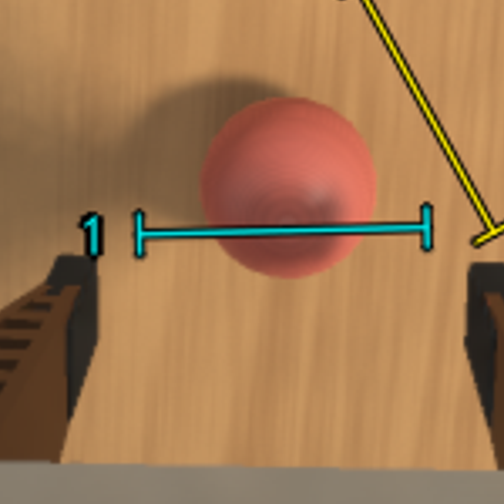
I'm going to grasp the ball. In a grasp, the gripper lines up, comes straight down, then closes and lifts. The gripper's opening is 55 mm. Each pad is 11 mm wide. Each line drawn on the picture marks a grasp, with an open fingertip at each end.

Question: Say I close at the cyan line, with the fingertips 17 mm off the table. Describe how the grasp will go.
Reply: It's held firmly, and lifts cleanly.
